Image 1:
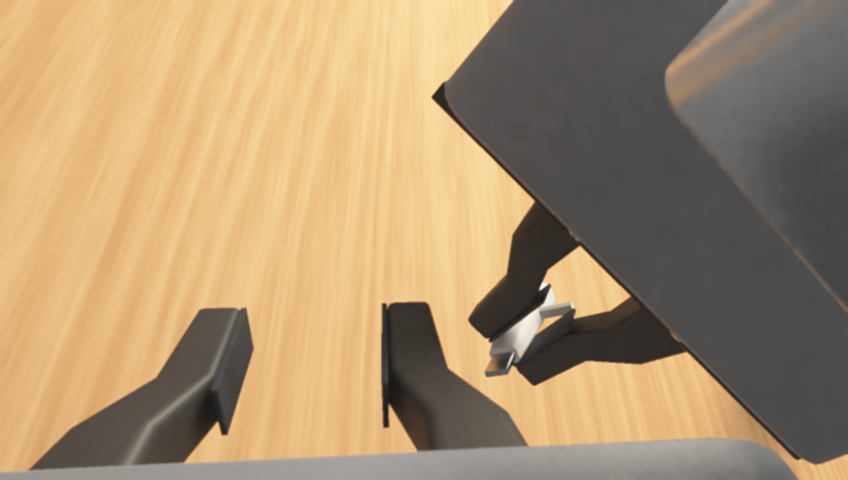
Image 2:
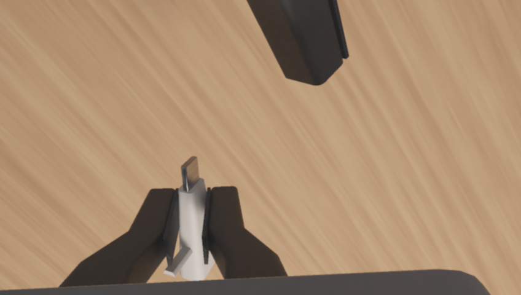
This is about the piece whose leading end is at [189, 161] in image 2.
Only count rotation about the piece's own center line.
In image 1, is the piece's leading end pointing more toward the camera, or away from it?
Toward
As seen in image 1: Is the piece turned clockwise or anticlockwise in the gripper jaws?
Clockwise
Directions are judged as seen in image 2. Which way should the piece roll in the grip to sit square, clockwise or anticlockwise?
Anticlockwise
